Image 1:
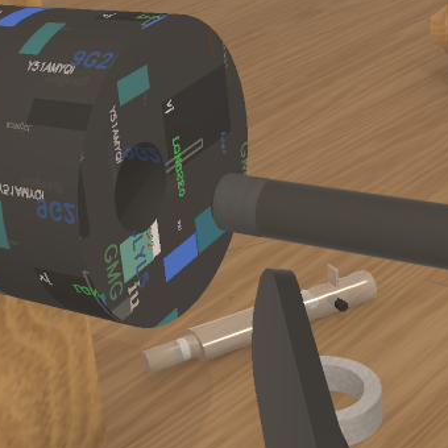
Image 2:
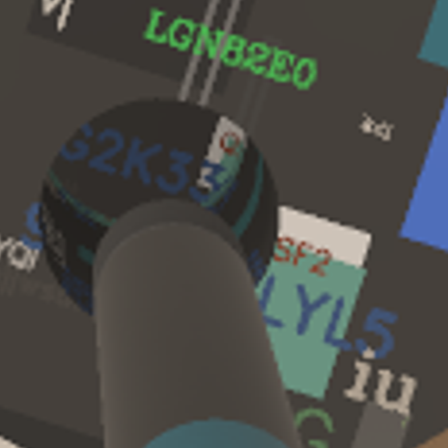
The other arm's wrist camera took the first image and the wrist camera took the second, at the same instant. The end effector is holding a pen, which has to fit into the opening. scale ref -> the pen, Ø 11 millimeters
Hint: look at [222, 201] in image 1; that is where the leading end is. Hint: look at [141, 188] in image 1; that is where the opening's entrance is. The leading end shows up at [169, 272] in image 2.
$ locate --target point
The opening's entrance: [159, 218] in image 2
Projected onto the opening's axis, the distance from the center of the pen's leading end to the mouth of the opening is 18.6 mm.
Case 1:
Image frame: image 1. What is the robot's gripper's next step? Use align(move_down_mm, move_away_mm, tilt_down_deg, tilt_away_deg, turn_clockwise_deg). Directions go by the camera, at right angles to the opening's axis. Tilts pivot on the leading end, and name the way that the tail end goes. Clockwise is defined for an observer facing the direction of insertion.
align(0.0, 0.0, 0, 0, 0)
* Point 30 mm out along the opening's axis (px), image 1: [276, 209]
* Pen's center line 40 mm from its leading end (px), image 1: [428, 233]
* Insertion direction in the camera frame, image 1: [-0.81, -0.08, 0.58]
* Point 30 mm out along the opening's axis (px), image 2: [176, 310]
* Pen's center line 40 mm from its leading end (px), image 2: [198, 428]
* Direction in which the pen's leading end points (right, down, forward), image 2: [0.03, -0.13, 0.99]
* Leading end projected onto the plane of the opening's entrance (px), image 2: [159, 218]
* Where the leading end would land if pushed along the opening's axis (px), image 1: [141, 188]

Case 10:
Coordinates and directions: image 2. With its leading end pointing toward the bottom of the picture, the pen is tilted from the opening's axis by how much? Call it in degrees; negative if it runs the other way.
0
